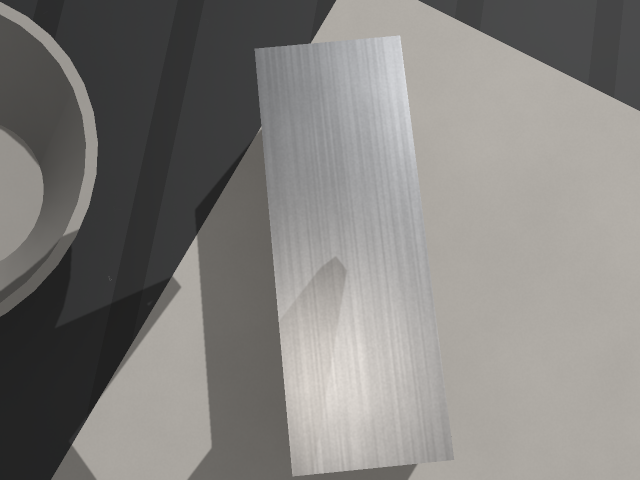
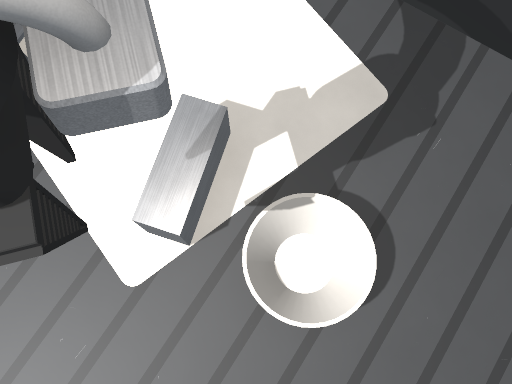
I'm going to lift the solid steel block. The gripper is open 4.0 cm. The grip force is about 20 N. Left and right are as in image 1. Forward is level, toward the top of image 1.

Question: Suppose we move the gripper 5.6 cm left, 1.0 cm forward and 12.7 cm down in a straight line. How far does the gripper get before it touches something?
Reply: About 10.8 cm
